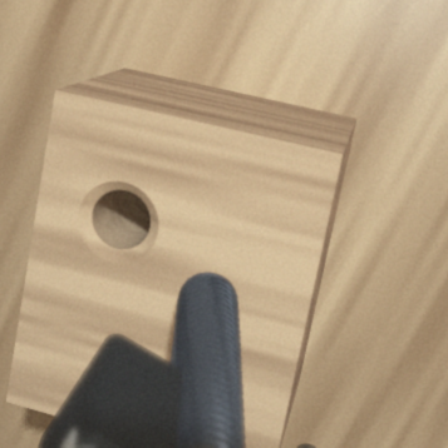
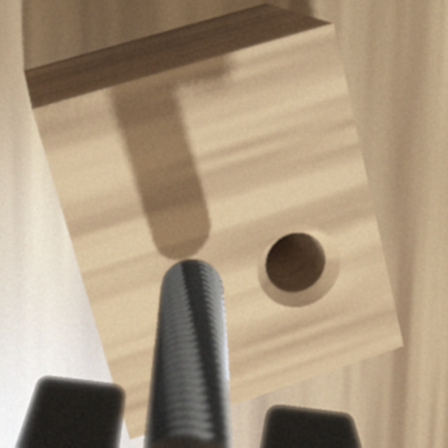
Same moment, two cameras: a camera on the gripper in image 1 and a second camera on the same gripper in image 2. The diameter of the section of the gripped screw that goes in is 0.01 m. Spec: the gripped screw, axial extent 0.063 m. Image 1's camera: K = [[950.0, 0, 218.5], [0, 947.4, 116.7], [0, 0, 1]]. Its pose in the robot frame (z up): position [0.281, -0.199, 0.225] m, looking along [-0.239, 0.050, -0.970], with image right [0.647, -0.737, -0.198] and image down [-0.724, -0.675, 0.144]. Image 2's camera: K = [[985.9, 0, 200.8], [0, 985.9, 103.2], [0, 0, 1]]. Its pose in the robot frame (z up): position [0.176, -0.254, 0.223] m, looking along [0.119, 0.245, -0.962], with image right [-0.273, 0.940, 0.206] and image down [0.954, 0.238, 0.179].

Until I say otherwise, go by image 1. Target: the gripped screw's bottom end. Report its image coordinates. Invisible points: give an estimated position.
[207, 299]
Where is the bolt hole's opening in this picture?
[117, 222]
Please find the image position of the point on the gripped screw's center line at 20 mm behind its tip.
[206, 355]
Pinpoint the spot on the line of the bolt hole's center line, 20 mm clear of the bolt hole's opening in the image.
[78, 255]
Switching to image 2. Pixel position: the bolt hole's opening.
[299, 266]
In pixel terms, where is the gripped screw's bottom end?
[191, 287]
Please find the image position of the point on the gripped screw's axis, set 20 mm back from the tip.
[190, 344]
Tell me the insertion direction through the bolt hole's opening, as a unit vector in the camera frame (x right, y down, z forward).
[-0.21, -0.18, 0.96]
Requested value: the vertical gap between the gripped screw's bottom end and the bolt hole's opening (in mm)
8.8
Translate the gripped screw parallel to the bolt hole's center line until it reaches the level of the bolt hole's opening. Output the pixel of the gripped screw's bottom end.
[181, 268]
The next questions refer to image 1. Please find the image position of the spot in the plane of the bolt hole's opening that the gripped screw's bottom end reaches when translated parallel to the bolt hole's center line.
[218, 282]
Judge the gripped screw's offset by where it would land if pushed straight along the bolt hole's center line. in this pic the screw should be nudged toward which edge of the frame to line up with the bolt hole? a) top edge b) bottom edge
a
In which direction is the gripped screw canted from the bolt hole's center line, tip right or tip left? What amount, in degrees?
11° left
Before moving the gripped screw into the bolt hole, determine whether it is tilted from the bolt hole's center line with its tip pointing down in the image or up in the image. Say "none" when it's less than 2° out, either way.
up
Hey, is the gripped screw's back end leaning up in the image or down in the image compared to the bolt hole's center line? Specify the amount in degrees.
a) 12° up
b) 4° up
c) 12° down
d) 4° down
d
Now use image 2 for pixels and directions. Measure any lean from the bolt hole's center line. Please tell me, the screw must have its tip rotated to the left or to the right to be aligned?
To the left.
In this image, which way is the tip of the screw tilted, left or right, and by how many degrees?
Right, 12 degrees
